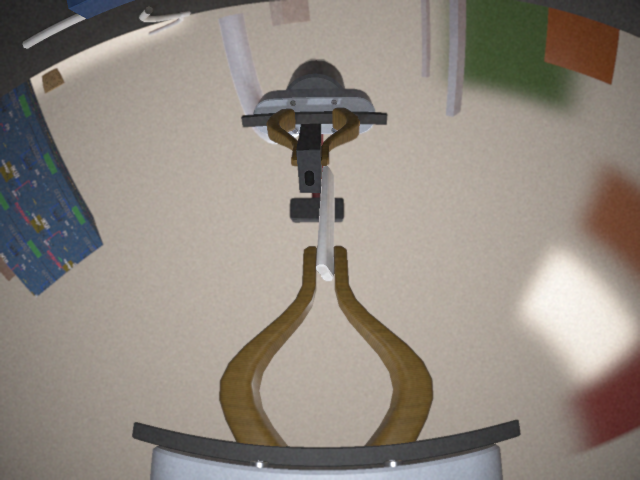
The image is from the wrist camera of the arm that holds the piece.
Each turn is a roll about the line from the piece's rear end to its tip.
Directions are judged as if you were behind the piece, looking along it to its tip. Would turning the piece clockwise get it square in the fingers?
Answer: Yes

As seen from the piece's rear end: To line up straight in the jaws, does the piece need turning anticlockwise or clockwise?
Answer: Clockwise

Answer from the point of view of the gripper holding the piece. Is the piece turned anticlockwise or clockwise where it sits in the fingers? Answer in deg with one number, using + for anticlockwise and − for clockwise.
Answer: 27
